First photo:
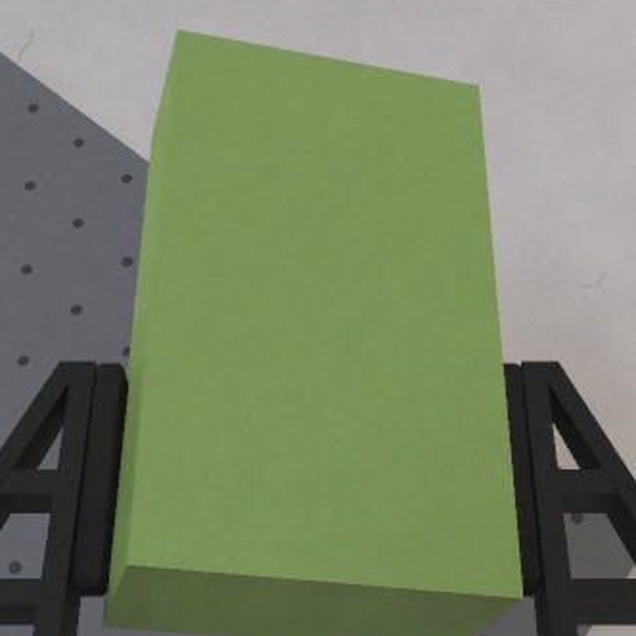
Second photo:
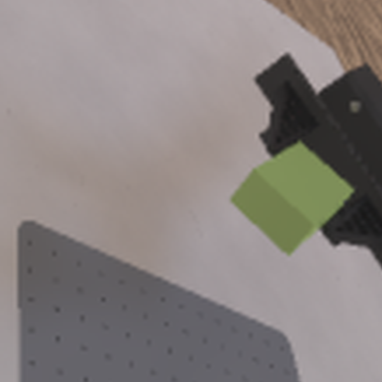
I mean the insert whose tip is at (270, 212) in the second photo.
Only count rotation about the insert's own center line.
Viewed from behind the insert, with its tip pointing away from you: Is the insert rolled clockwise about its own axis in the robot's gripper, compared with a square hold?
Yes
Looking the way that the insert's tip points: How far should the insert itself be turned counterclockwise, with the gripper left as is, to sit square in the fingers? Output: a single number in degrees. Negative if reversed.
15.4
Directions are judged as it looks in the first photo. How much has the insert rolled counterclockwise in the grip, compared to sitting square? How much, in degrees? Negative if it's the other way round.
-15.4
